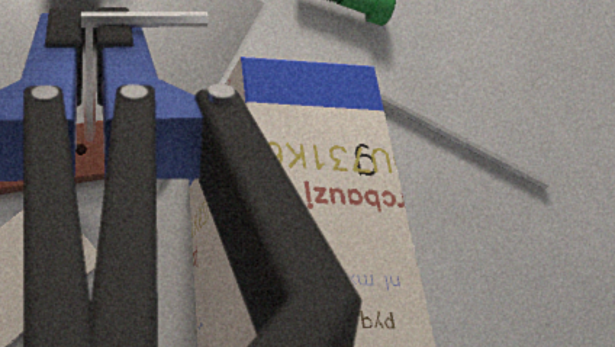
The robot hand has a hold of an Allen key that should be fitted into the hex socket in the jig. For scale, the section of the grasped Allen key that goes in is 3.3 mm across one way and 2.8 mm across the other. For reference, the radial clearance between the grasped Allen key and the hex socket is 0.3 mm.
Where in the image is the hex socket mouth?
[80, 149]
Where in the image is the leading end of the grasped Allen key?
[89, 136]
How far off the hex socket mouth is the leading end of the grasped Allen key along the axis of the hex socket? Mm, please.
8 mm
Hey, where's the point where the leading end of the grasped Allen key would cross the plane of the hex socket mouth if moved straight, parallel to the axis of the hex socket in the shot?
[86, 147]
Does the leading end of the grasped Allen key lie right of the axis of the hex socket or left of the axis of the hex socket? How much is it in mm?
right, 2 mm
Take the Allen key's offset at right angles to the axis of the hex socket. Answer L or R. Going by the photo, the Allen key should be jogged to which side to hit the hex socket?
L
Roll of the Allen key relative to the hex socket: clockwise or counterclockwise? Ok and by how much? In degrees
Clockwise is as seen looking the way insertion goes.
Hard to tell from this view: probably between 15.0° clockwise and 18.0° counterclockwise. A closer look or another angle would help.
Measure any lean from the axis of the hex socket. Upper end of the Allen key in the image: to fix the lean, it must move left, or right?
right
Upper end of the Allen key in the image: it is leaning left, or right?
left
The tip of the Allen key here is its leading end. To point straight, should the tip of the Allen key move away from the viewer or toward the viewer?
toward
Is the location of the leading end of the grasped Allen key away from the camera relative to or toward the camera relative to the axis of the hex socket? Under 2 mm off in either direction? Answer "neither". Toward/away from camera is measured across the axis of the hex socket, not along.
neither
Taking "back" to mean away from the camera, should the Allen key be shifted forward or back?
forward
